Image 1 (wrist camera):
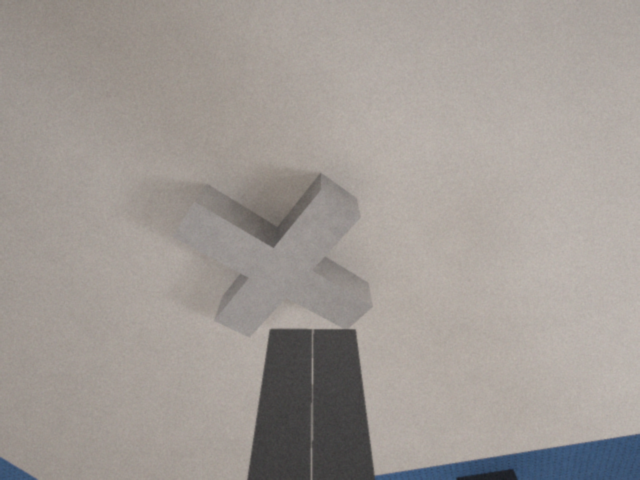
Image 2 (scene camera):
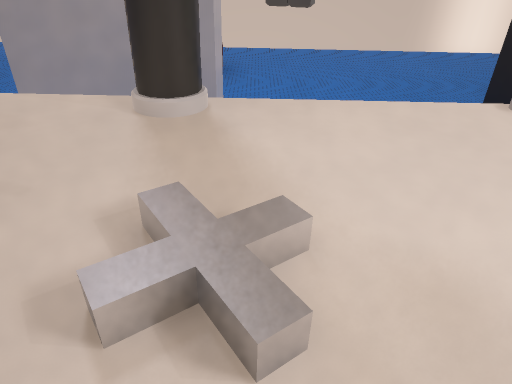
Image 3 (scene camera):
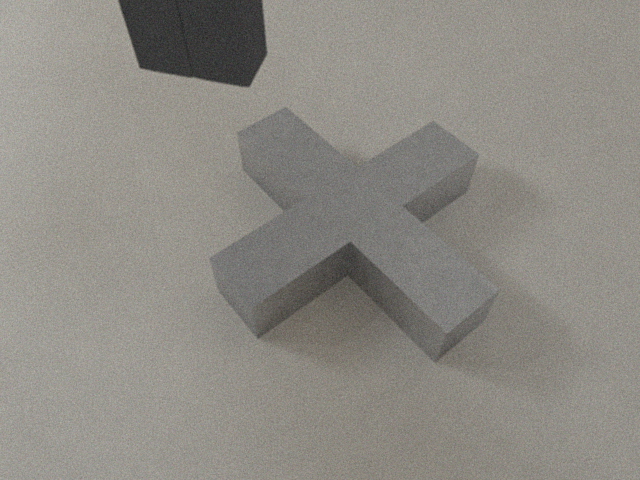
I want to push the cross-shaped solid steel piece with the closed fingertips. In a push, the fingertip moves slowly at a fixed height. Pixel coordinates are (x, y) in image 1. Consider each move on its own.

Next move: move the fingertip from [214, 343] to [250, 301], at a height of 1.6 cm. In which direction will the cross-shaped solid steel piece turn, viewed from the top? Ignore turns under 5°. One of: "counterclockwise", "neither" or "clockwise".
neither

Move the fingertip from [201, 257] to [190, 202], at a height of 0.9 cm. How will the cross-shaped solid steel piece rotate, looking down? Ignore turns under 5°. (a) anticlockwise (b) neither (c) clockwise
c

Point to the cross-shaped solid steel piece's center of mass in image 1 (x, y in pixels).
[281, 262]

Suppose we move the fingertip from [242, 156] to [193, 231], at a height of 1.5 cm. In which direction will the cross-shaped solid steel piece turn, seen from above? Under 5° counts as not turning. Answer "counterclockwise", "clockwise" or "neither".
counterclockwise

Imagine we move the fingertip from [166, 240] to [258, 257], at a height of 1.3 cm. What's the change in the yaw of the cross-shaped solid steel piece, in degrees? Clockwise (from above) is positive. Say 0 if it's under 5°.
12

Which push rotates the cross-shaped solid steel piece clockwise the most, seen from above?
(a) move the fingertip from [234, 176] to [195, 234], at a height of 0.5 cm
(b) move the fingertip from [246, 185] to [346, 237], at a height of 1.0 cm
(b)

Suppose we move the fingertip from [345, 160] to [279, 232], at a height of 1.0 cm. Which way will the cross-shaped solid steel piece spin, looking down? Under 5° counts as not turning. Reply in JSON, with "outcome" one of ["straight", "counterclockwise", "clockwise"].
{"outcome": "counterclockwise"}

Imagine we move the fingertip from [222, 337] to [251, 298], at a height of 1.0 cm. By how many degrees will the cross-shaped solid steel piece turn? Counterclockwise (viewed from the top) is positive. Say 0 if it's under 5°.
0

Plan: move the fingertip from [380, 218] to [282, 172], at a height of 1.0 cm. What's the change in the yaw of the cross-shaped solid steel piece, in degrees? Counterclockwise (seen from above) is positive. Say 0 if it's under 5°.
41

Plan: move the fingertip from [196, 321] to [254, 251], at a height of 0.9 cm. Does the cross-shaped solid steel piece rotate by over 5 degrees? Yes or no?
Yes

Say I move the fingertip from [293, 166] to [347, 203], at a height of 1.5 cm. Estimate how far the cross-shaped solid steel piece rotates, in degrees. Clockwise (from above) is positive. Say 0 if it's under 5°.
19

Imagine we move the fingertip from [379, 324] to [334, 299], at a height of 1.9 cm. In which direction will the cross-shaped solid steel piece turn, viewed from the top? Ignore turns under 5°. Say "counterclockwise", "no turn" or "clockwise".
no turn

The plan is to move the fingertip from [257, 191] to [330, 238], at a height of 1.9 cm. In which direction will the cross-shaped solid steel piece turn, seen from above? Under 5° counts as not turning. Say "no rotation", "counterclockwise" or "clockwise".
clockwise
